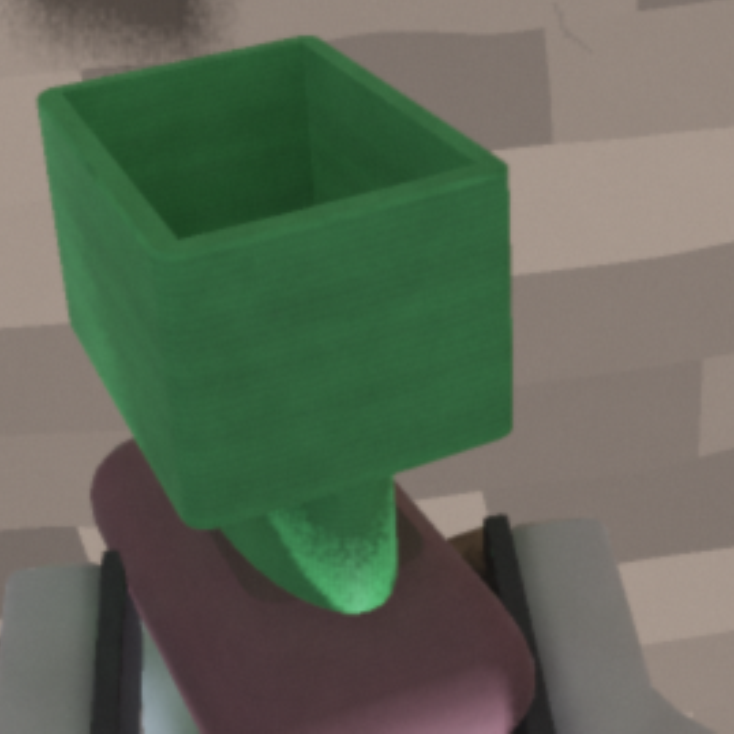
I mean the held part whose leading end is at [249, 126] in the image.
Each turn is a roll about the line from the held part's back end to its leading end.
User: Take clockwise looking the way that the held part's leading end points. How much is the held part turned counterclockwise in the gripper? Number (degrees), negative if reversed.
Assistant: -19
